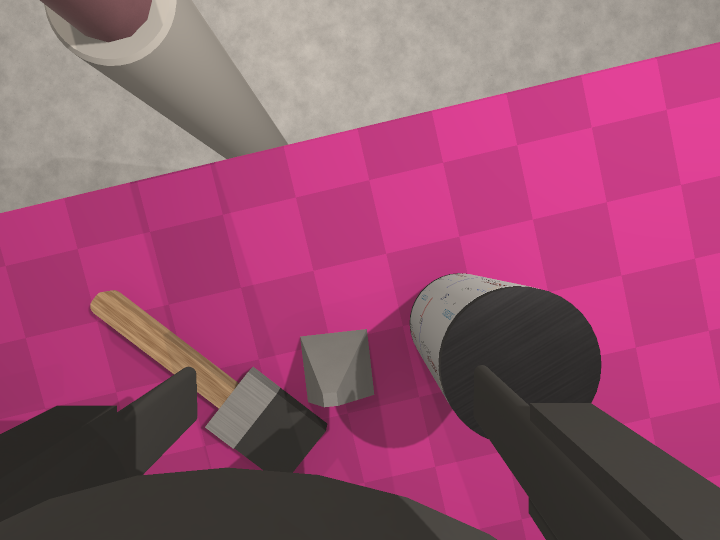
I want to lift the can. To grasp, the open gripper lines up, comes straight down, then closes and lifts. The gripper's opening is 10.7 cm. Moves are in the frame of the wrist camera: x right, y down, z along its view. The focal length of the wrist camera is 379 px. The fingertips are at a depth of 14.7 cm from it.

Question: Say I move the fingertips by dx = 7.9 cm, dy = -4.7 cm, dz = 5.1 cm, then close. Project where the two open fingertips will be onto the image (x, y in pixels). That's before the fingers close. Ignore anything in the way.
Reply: (391, 273) and (596, 271)

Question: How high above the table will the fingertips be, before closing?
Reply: 8.4 cm

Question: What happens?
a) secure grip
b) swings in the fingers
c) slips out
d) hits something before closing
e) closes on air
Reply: c

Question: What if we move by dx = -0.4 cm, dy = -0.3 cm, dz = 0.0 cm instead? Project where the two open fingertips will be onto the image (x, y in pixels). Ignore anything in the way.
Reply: (188, 387) and (463, 385)

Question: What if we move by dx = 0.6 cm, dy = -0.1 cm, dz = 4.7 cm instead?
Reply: (249, 361) and (457, 360)

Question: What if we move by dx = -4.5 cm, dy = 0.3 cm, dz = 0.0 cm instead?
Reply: (81, 401) and (357, 400)

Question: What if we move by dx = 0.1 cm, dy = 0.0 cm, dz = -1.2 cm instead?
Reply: (185, 405) and (485, 403)
